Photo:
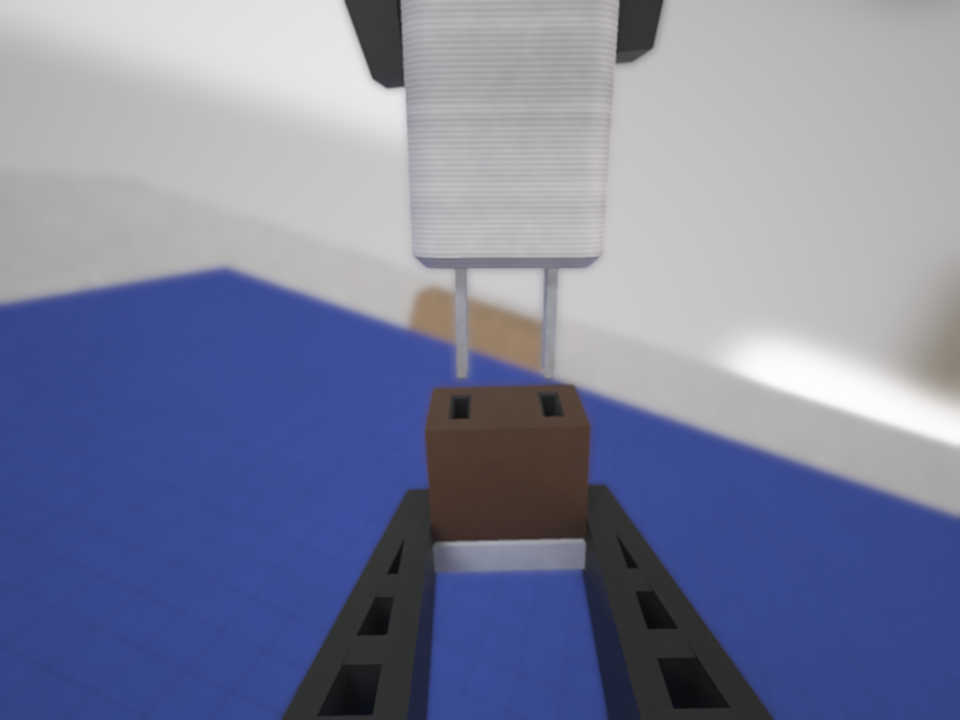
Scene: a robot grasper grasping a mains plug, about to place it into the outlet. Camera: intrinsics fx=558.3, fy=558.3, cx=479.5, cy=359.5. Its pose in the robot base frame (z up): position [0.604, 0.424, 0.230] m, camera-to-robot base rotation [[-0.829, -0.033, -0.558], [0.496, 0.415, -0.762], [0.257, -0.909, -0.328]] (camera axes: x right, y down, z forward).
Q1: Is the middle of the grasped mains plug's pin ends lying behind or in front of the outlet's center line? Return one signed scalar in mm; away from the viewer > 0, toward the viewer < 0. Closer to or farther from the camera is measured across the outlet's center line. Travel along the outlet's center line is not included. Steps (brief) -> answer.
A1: Tip at [505, 373], outlet at [505, 405]
Gap along the axis ≈ 2.3 mm
Pushed straight in, it lands at [505, 387]
Its miss has a component of 17.9 px away from the viewer
Scale that way ≈ 2.9 px/mm
Offset = 17.9 / 2.9 = 6.2 mm
Answer: +6.2
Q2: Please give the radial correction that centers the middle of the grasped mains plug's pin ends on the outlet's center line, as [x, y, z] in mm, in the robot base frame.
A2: [3.4, 5.2, -0.2]
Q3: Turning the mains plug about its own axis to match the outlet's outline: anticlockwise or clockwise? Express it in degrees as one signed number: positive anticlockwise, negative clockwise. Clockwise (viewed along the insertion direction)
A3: +1
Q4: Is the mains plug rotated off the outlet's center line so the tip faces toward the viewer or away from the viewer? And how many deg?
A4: 4° toward
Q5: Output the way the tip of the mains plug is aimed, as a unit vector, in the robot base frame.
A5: [-0.21, 0.16, -0.96]
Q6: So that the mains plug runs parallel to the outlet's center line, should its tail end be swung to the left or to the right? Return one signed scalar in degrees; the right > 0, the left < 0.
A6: -1
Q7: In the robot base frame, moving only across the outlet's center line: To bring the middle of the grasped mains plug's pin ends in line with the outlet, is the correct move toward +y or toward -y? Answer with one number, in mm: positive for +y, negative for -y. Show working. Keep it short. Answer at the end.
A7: Move to the right ≈ 0.0 mm, along [-0.80, 0.52, 0.29]
Move away from the viewer ≈ -6.2 mm, along [-0.54, -0.84, 0.03]
y: 0.0 × 0.52 + -6.2 × -0.84 = 5.2 mm
Answer: +5.2
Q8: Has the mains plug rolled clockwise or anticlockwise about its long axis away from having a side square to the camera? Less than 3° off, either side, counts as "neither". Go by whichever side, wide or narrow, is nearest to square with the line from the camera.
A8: neither
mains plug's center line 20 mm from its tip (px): [506, 237]
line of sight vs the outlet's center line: 64°
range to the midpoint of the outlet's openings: 7.9 cm
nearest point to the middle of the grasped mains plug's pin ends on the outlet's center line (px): [505, 390]
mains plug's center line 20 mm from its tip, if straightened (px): [503, 238]
